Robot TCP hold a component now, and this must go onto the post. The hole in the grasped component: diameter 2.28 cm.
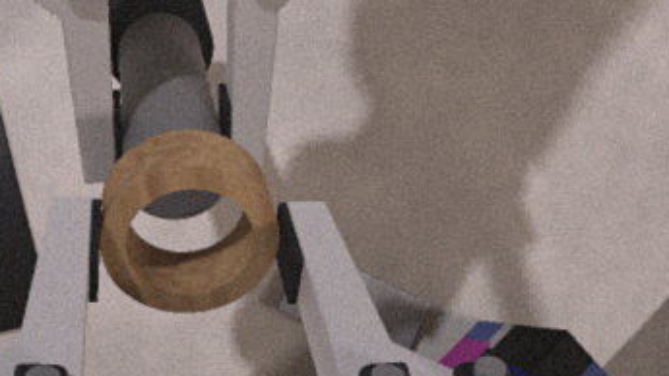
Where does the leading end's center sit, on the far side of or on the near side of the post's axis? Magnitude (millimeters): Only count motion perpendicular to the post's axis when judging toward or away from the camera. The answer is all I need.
1.8 mm to the near side
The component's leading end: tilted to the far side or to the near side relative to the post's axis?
Far side
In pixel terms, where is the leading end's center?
[185, 203]
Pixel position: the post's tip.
[176, 177]
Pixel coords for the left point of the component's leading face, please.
[102, 213]
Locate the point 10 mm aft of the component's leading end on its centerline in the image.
[188, 231]
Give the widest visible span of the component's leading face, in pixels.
166
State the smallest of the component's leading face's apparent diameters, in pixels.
139
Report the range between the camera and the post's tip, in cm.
17.9 cm
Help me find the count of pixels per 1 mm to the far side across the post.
4.1
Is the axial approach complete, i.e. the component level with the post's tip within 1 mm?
No
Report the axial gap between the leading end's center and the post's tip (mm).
12.1
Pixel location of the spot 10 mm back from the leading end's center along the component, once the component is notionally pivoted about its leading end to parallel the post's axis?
[189, 234]
